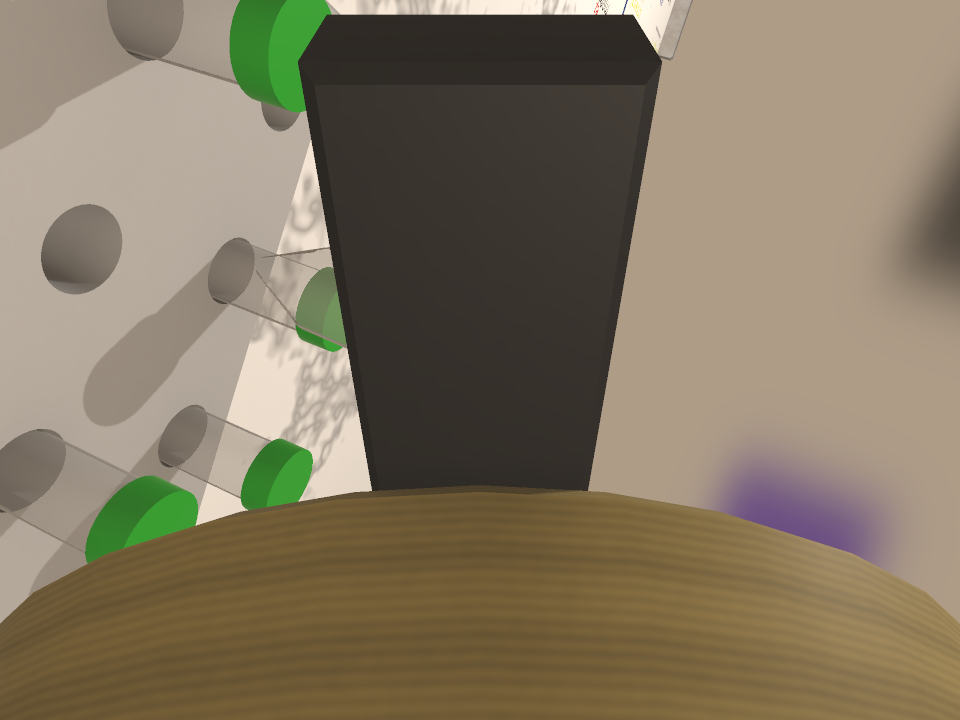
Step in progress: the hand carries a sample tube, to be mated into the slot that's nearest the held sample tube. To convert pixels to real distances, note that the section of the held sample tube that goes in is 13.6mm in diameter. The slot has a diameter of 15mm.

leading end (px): (263, 266)
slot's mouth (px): (84, 250)
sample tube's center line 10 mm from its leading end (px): (310, 285)
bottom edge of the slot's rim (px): (66, 293)
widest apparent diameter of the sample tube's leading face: 21 px
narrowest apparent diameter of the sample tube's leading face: 15 px
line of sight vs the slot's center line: 45.4°
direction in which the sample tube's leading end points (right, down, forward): [-0.85, -0.35, 0.39]
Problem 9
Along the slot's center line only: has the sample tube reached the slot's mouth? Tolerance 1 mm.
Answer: no
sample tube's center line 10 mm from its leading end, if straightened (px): (316, 286)
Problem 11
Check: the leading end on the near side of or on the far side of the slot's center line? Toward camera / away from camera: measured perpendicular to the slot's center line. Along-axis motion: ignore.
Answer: far side
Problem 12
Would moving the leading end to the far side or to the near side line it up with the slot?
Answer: near side
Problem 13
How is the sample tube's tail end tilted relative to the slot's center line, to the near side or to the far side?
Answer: near side
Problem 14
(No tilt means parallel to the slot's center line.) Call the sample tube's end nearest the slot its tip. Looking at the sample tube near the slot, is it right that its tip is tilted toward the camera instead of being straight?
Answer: No
